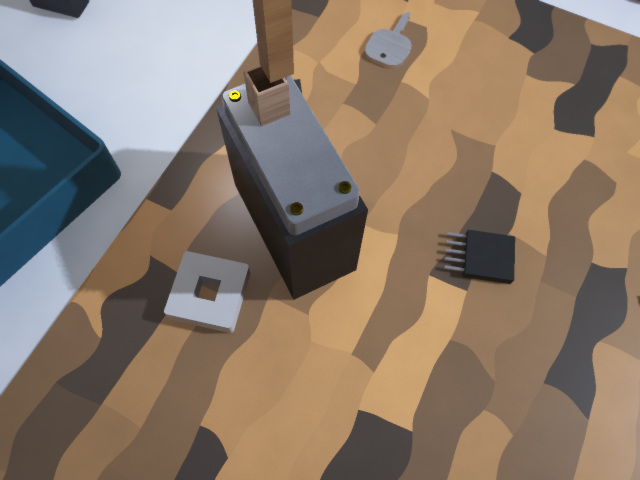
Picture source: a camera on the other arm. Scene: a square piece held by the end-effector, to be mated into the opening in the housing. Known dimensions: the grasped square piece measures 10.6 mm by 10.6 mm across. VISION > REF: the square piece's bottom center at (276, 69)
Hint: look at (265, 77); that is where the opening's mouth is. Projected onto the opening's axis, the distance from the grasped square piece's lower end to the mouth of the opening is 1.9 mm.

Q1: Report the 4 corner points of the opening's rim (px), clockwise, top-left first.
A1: (247, 72), (272, 62), (284, 82), (258, 92)

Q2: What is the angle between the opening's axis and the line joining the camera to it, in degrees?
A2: 40°

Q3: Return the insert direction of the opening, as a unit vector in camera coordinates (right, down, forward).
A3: [-0.01, 0.41, 0.91]

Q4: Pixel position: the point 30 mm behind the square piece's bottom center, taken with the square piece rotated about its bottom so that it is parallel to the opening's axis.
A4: (272, 13)

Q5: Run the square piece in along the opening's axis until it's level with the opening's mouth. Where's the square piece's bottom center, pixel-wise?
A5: (277, 72)

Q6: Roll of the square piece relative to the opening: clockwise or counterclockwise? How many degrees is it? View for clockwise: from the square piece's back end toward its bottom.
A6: 0°

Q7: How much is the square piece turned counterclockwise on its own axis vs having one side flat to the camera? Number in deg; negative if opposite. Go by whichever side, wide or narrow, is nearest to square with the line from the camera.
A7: 21

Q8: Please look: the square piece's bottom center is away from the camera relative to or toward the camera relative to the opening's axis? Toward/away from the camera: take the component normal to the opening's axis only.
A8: away

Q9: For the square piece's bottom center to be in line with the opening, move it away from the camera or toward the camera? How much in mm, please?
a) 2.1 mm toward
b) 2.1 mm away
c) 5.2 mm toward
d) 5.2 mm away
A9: a
